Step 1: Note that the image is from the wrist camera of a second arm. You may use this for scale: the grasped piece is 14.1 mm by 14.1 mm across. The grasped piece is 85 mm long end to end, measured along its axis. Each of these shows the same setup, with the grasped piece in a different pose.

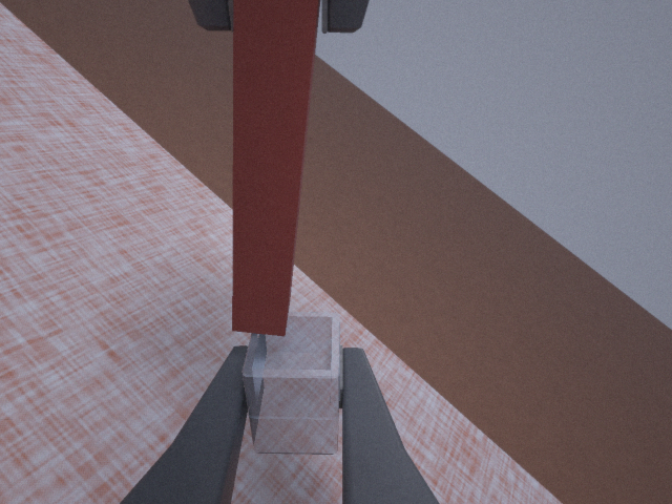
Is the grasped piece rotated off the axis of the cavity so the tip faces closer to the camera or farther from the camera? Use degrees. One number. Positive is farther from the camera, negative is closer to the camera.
3
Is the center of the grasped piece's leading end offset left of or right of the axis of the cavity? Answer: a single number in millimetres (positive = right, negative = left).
-8
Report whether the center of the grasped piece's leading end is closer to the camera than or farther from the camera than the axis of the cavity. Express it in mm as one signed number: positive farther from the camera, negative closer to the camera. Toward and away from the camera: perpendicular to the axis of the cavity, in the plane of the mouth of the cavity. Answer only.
10
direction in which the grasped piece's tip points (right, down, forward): [-0.13, 0.81, 0.57]

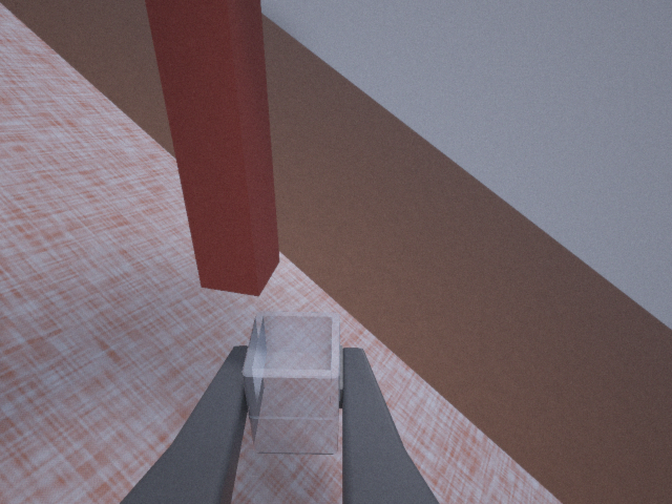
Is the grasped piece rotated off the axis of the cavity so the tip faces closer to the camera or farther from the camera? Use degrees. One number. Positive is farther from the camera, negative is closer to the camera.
0
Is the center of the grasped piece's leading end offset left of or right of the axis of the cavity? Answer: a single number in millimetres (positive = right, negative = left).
-12
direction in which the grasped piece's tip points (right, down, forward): [-0.01, 0.84, 0.55]

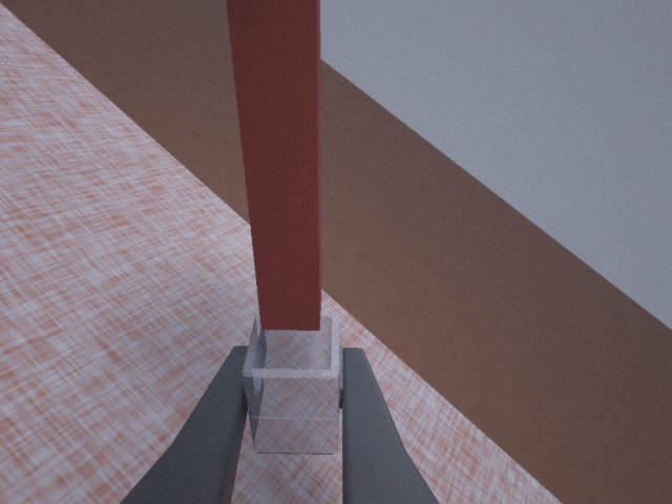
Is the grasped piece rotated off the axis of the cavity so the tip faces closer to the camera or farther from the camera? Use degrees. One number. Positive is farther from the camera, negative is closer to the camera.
0
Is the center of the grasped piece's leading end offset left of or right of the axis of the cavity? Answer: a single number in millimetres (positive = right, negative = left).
0
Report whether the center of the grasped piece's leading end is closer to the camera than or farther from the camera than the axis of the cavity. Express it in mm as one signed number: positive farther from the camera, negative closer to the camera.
0
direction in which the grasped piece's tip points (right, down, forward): [-0.01, 0.83, 0.55]

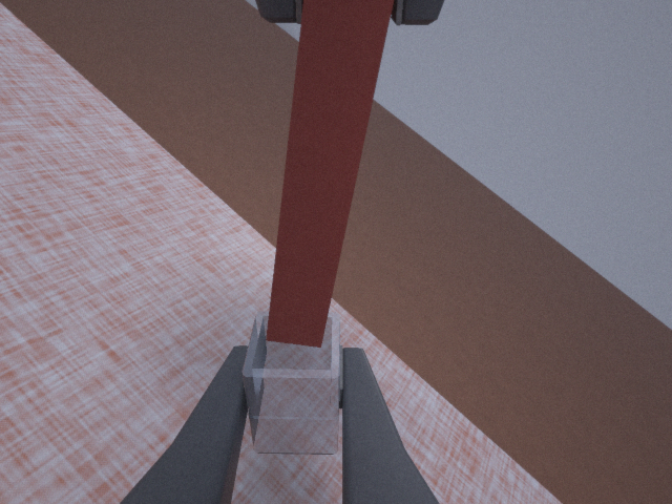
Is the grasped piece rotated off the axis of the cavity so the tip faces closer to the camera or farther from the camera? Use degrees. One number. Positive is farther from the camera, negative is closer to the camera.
2
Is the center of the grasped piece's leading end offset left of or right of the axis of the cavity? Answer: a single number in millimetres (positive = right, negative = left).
1
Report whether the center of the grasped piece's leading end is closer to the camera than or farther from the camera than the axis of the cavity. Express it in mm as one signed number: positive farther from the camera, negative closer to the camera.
2
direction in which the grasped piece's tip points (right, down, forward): [-0.16, 0.82, 0.55]

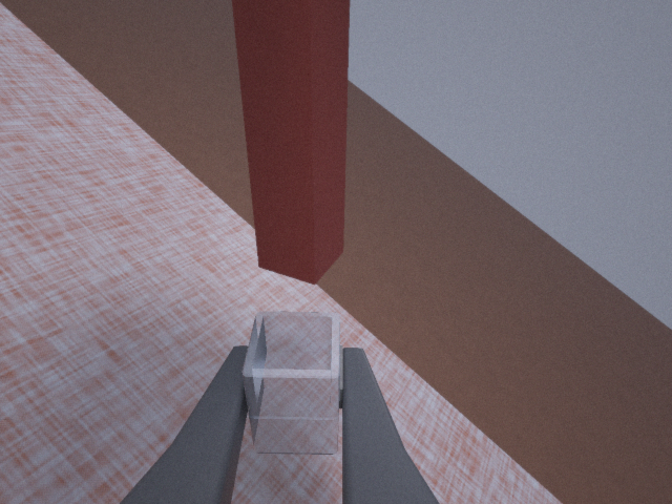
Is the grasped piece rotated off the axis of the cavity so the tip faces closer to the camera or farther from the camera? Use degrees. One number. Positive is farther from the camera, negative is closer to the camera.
0
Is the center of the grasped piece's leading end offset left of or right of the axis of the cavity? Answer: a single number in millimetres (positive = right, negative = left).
3
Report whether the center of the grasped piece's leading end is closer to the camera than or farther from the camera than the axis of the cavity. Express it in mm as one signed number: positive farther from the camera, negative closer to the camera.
-3
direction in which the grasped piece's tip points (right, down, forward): [-0.01, 0.83, 0.55]

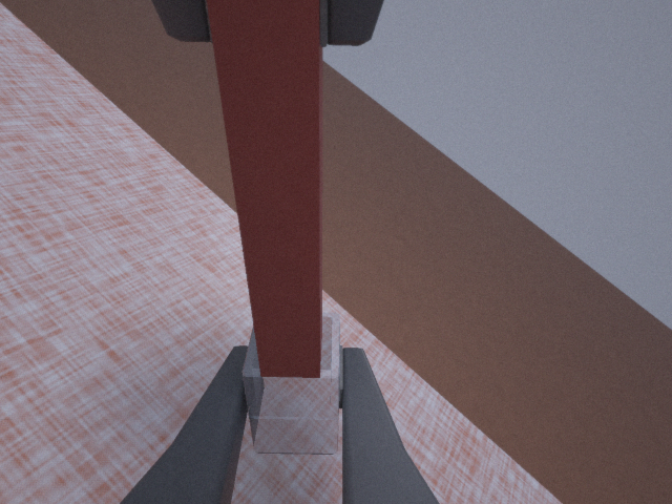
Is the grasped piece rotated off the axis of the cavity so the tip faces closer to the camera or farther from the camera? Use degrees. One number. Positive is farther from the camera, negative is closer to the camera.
6
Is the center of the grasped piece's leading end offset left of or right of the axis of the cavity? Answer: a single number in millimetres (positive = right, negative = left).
-1
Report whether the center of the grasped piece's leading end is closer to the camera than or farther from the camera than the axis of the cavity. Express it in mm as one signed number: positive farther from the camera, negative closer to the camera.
-7
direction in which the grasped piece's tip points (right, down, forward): [-0.02, 0.77, 0.64]

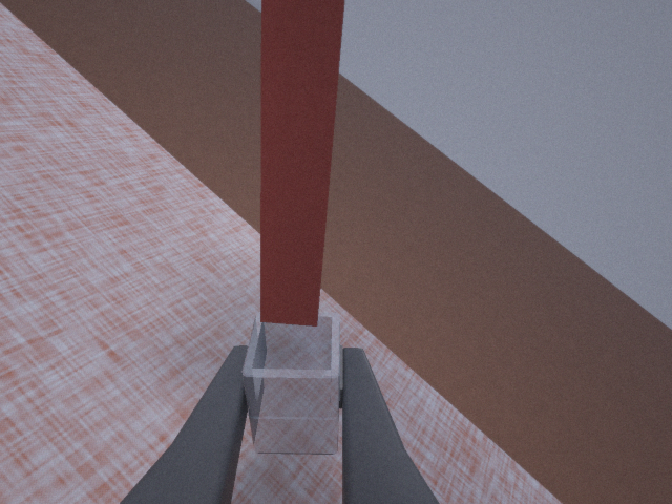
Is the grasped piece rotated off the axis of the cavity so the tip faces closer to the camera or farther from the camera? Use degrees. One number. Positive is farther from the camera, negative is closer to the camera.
-3
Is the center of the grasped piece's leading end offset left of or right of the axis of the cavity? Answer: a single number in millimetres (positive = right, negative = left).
0
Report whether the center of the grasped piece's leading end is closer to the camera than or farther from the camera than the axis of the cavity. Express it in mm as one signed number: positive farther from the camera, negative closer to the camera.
3
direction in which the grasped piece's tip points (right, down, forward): [-0.09, 0.86, 0.50]

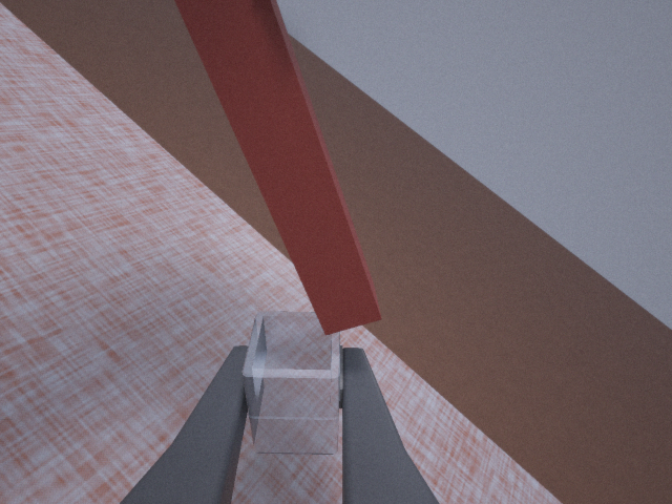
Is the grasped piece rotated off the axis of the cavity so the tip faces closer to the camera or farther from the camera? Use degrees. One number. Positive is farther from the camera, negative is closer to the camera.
-1
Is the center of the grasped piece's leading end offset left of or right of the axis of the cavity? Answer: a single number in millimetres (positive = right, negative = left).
15
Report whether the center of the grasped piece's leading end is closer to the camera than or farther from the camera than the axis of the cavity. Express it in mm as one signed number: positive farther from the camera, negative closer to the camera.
-1
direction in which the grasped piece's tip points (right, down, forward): [0.30, 0.80, 0.52]
